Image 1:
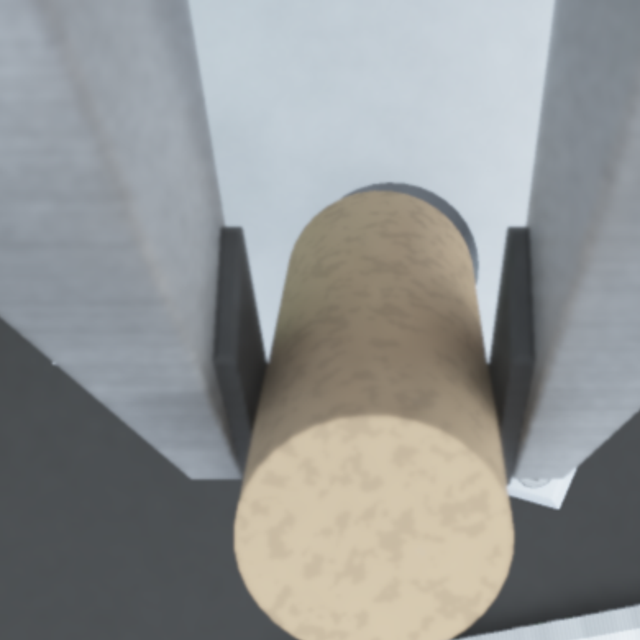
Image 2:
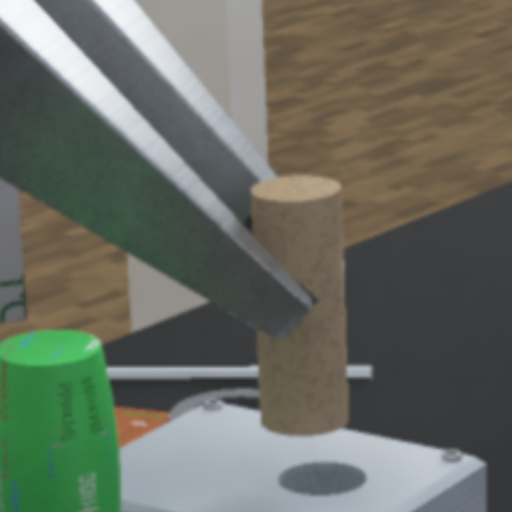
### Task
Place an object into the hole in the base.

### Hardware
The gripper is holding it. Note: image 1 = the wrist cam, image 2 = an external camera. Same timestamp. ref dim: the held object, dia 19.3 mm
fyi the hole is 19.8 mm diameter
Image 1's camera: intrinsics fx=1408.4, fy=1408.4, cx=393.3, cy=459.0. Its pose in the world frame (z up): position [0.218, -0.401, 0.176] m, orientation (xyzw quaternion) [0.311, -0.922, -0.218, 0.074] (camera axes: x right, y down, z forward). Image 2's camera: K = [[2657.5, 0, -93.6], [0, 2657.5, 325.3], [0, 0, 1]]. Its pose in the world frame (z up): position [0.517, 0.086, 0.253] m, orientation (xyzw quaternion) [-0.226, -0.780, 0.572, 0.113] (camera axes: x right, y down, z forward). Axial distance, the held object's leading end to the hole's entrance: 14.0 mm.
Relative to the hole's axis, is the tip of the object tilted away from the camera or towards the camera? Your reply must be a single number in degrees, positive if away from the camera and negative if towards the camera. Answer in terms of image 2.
0
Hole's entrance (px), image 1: (391, 268)
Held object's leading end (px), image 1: (380, 282)
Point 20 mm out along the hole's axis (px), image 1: (391, 333)
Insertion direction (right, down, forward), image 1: [0.00, -0.45, 0.89]
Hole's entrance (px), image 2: (322, 478)
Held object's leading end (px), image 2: (304, 420)
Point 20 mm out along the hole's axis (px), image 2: (319, 394)
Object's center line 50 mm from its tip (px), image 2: (296, 203)
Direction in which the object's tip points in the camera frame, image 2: [0.08, 0.94, 0.32]
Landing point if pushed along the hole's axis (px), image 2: (306, 479)
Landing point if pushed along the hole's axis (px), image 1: (381, 240)
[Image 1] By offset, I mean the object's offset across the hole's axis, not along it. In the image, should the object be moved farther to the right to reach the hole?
Yes
